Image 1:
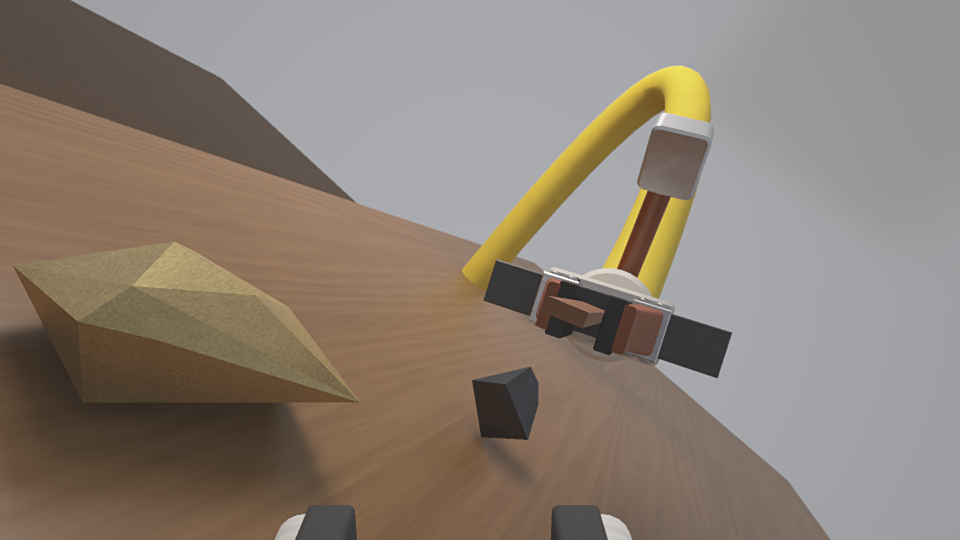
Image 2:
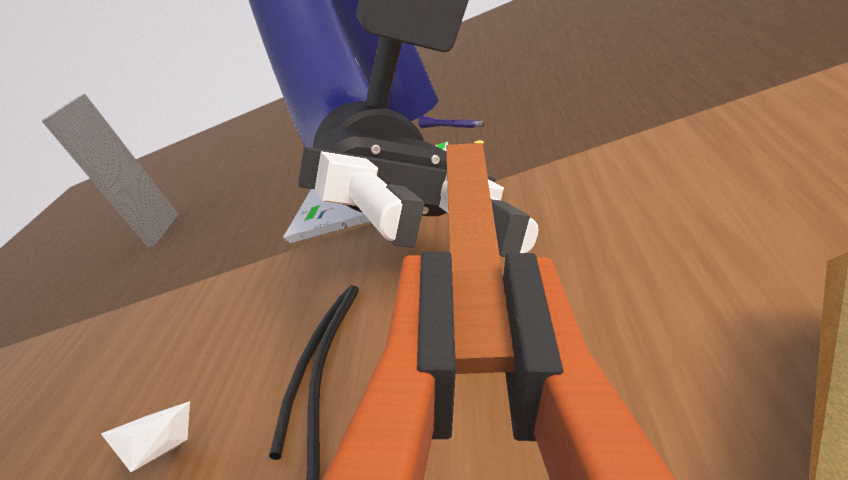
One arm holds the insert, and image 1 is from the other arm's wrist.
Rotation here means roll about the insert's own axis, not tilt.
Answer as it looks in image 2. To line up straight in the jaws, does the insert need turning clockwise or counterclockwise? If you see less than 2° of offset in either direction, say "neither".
clockwise

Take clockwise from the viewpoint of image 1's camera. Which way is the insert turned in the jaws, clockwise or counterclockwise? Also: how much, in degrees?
clockwise, 5°
